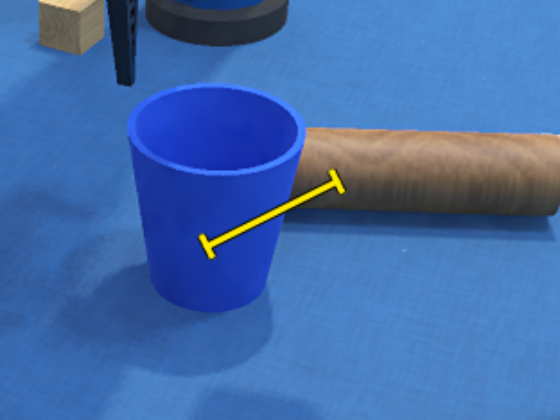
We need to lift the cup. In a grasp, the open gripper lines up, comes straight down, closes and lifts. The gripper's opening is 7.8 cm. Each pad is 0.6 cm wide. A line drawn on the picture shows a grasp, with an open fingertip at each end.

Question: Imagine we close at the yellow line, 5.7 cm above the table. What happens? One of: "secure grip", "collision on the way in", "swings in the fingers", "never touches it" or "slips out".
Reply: slips out
